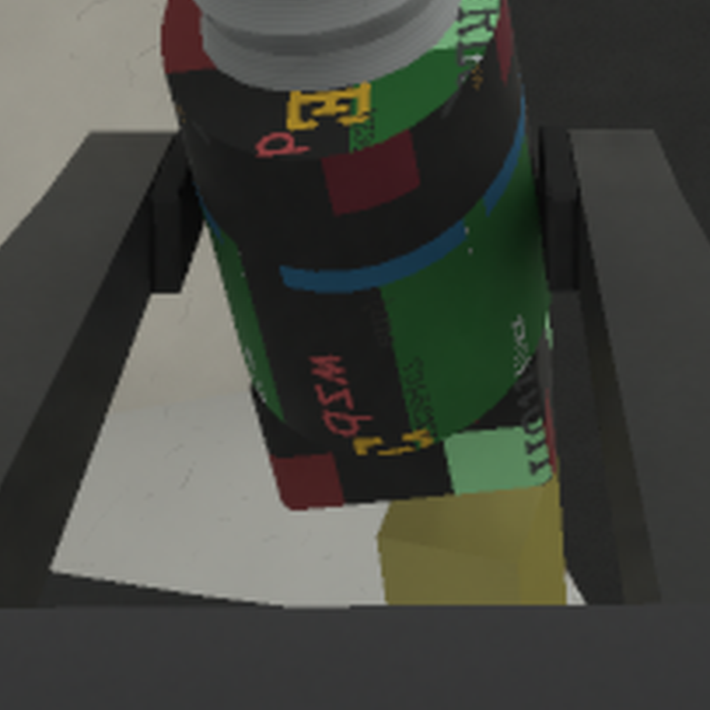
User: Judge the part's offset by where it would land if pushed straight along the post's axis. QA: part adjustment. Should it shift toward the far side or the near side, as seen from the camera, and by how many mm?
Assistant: Far side, 4 mm

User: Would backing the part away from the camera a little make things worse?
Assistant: No

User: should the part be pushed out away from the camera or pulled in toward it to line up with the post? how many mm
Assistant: pushed out away from the camera, 4 mm

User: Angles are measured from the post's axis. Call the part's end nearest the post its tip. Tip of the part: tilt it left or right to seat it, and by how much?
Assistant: Left by 4°

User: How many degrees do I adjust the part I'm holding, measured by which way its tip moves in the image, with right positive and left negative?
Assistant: -4°

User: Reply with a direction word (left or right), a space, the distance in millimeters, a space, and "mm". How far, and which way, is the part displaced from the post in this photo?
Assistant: left 3 mm

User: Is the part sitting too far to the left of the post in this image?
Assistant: Yes

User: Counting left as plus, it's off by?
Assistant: 3 mm

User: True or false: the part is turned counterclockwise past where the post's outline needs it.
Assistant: True

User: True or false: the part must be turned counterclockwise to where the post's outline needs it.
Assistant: False

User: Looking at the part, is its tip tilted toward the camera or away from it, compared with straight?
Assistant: toward

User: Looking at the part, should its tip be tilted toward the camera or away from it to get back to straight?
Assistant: away
